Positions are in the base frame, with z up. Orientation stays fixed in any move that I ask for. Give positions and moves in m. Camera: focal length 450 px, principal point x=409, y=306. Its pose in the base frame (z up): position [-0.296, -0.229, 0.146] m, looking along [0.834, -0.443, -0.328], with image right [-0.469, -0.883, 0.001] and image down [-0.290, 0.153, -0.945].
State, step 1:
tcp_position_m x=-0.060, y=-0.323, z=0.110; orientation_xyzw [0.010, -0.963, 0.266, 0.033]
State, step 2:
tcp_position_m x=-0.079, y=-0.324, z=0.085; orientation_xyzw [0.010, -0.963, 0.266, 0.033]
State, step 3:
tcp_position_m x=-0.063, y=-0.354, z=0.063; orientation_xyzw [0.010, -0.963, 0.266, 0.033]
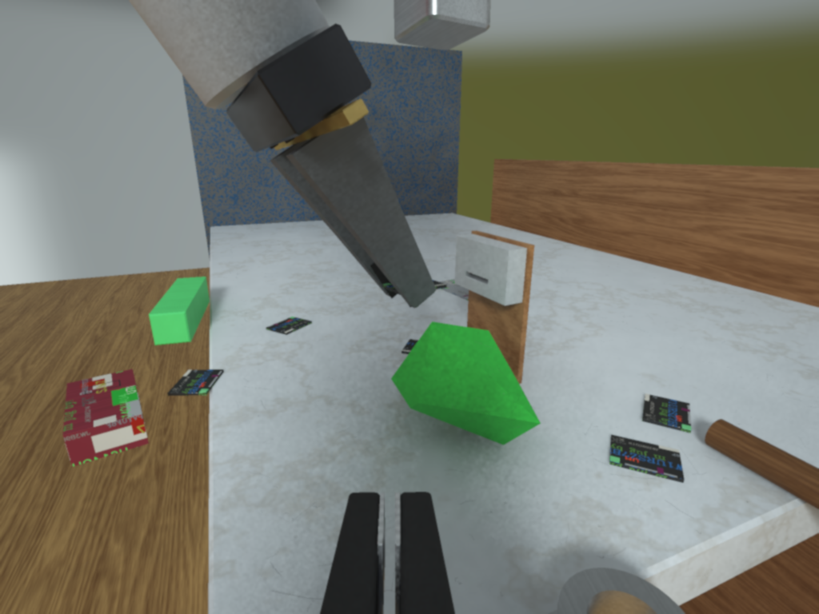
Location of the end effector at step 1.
x=-0.060, y=-0.323, z=0.110
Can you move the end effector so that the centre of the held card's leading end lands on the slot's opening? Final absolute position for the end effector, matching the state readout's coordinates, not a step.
x=-0.064, y=-0.384, z=0.062
